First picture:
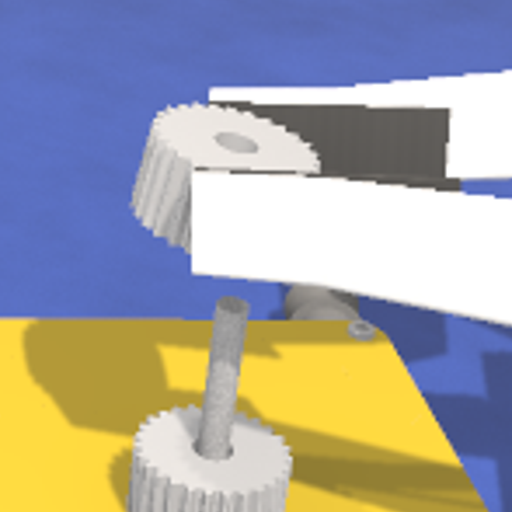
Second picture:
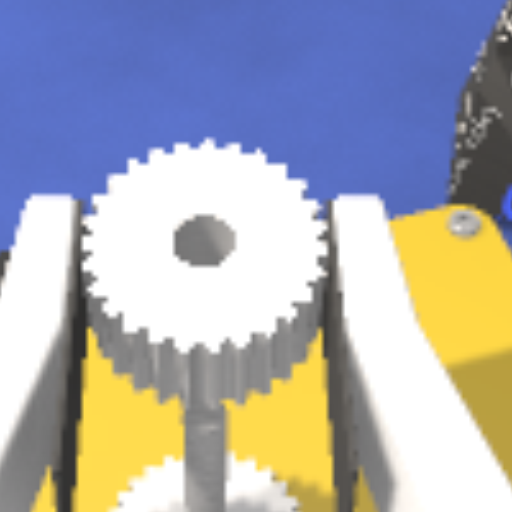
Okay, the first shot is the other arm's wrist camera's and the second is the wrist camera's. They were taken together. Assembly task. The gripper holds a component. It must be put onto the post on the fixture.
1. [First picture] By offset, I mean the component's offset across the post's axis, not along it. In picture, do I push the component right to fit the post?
Yes

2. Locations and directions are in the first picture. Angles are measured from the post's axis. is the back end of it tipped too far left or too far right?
right

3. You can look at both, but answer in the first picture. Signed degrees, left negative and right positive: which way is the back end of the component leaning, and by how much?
+9°
